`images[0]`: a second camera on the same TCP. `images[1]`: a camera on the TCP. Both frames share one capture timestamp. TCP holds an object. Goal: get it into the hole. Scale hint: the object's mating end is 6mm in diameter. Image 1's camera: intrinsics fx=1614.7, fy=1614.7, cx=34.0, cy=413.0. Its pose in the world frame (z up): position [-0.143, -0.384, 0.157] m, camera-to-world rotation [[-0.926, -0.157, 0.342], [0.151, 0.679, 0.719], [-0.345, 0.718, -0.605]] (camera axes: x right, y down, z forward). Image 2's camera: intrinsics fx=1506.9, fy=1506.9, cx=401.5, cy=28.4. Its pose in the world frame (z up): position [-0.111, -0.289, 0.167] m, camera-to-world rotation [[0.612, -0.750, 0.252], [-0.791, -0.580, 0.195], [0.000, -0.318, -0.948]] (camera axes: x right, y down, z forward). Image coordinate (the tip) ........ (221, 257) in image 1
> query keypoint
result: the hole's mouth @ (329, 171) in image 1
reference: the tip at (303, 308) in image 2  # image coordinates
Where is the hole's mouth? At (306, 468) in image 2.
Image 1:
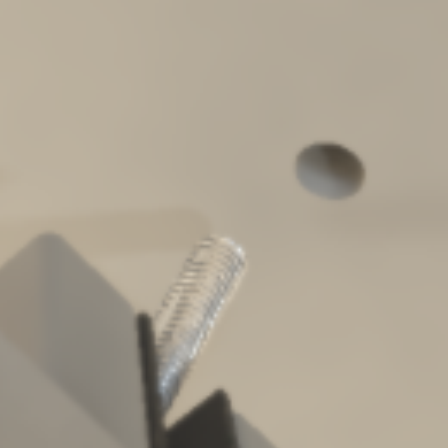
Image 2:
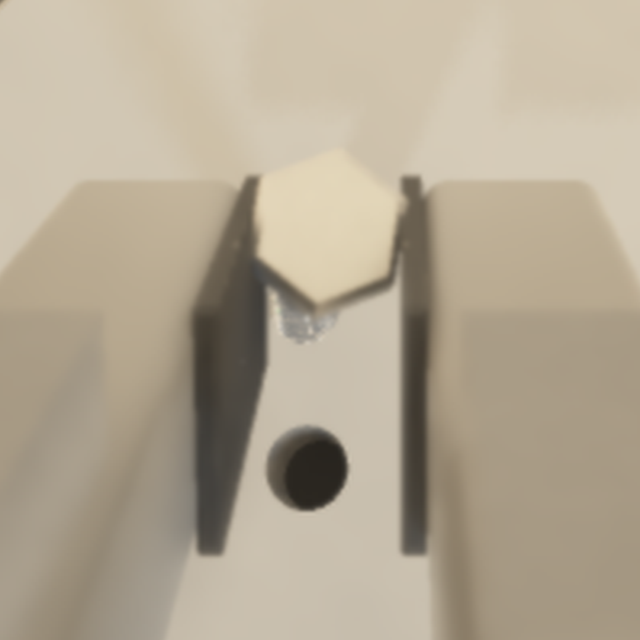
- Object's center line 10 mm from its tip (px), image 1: (187, 316)
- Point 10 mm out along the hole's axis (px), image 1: (305, 236)
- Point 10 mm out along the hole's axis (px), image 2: (299, 462)
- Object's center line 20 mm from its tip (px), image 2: (315, 271)
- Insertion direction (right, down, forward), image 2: [0.00, 0.32, 0.95]
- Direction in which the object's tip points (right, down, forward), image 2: [-0.10, 0.31, 0.94]
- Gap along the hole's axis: 6 mm
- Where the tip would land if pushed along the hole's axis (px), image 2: (307, 318)
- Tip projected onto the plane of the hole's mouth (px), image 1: (236, 221)

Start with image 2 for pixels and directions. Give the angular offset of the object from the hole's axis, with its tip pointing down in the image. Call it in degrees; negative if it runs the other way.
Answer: 0

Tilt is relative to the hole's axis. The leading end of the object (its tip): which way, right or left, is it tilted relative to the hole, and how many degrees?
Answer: Left, 6°

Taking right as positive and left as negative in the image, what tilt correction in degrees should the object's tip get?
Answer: 6°

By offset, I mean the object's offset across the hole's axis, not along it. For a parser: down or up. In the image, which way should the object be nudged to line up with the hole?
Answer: down

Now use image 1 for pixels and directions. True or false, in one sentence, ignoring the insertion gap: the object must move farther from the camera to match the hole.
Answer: False, it must not move farther from the camera.
